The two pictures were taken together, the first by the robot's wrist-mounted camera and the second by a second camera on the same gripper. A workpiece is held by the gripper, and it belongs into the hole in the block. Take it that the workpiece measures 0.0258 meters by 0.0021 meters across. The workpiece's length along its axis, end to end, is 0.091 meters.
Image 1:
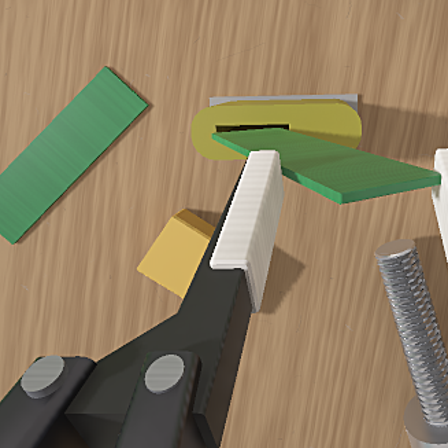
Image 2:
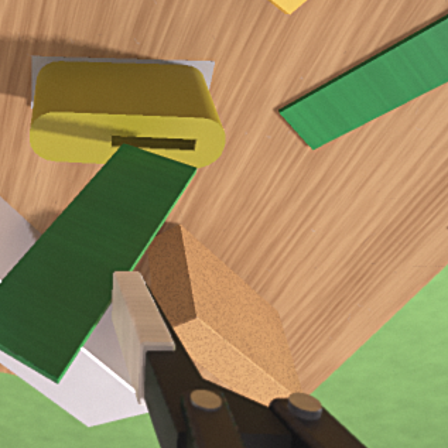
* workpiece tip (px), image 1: (246,133)
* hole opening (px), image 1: (253,130)
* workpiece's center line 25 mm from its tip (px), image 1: (271,142)
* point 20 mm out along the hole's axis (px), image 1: (244,138)
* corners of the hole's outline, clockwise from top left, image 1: (216,126), (288,124), (289,135), (216,137)
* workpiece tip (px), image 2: (158,157)
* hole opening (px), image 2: (152,143)
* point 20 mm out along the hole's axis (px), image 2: (159,179)
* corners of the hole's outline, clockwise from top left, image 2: (112,136), (195,140), (193,150), (110,146)
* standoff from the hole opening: 8 mm
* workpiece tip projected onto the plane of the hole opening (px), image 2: (156,144)
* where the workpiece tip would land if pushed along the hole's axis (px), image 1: (249,130)
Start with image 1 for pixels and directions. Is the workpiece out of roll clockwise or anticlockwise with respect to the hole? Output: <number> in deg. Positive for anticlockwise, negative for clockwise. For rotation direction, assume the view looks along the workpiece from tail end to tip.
0
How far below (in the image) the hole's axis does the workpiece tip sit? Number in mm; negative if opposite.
0
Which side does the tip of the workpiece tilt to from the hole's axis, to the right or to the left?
left
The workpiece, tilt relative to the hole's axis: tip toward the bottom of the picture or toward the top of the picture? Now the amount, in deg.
up, 1°
